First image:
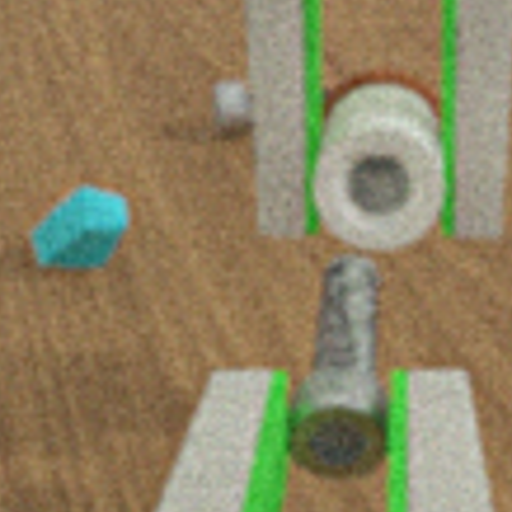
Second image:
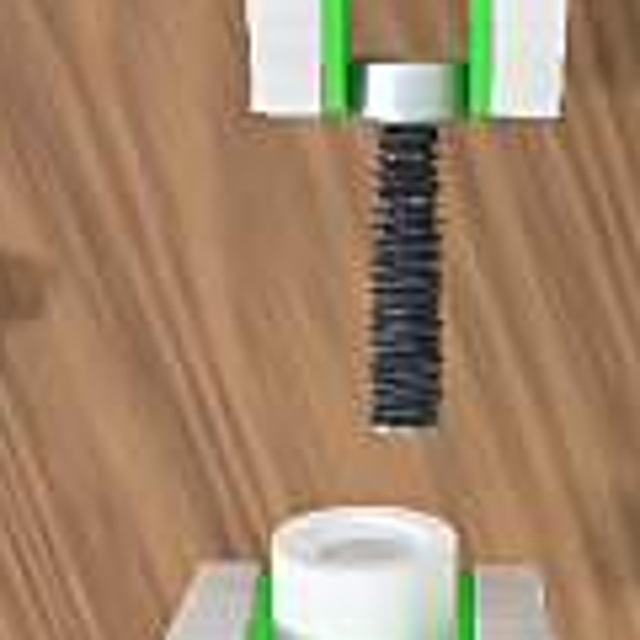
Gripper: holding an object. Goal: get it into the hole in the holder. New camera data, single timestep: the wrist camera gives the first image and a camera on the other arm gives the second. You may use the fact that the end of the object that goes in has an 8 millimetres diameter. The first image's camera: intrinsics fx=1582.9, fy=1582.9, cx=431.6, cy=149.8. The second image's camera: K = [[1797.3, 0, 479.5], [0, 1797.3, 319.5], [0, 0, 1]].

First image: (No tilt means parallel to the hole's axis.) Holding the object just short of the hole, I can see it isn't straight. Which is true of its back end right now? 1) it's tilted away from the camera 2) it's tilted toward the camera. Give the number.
1
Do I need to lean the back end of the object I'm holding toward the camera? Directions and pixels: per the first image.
Yes.
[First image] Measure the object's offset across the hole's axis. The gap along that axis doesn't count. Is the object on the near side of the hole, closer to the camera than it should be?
No
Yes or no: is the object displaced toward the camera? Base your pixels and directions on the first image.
No
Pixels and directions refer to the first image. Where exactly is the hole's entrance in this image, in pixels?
(379, 189)
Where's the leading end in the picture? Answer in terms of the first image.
(350, 278)
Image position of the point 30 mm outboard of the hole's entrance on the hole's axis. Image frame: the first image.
(373, 267)
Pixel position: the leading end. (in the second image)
(405, 426)
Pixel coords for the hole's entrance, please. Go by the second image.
(364, 538)
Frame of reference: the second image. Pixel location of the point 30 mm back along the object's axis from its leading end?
(408, 130)
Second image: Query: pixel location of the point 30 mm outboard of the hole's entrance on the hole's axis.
(363, 237)
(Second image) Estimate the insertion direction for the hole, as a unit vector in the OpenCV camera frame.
[-0.01, 0.97, 0.25]
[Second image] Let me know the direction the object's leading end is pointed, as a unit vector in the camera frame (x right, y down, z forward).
[-0.01, 1.00, 0.10]
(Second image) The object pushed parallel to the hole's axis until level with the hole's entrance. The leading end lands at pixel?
(405, 502)
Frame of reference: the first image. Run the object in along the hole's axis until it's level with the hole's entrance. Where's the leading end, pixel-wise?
(353, 257)
